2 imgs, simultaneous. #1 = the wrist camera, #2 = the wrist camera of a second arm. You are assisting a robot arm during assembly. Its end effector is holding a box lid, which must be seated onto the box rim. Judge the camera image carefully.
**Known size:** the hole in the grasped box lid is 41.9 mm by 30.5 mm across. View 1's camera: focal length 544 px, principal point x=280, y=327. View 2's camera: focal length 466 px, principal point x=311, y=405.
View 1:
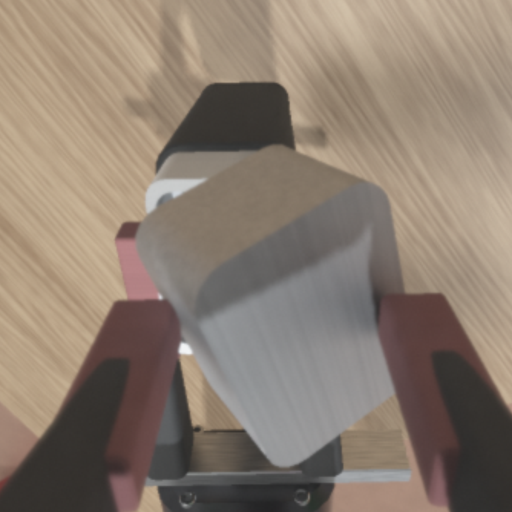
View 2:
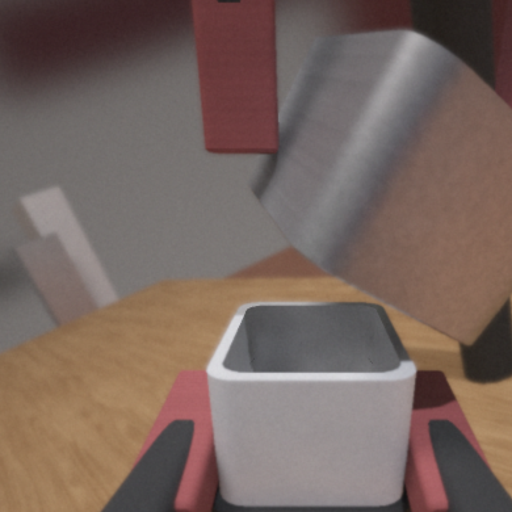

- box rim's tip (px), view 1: x=224, y=273
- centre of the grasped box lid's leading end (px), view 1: x=252, y=280
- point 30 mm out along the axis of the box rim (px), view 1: x=211, y=354
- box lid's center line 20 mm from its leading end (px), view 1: x=311, y=329
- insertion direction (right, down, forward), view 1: [-0.01, -0.53, 0.85]
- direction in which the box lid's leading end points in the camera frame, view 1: [-0.52, -0.46, 0.72]
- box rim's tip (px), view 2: x=311, y=332
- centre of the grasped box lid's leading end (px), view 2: x=349, y=257
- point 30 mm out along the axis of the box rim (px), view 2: x=311, y=126
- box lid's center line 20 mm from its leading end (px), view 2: x=421, y=137
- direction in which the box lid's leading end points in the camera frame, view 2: [-0.50, 0.76, 0.41]
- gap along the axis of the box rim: 12 mm
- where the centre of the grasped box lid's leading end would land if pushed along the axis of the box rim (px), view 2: x=346, y=325
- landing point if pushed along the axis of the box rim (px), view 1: x=254, y=255
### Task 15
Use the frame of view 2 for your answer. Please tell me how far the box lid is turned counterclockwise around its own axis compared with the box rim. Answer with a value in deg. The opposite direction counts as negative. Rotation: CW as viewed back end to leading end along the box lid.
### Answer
18
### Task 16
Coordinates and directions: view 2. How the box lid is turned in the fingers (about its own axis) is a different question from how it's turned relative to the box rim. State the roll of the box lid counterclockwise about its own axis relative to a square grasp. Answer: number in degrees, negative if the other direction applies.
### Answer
18
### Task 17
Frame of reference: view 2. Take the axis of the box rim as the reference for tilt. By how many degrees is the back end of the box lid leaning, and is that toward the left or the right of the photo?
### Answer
30°, toward the right.
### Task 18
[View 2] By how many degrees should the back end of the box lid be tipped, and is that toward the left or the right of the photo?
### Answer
30°, toward the left.
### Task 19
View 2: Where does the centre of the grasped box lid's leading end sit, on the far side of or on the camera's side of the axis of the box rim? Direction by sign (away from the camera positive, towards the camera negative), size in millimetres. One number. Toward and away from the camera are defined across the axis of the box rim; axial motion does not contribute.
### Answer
4
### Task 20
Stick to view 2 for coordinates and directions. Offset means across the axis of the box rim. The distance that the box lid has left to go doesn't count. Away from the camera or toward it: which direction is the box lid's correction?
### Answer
Toward the camera.
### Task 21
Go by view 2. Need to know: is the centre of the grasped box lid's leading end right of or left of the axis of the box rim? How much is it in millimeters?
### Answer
right, 6 mm
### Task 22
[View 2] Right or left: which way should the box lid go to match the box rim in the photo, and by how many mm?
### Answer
Left, 6 mm
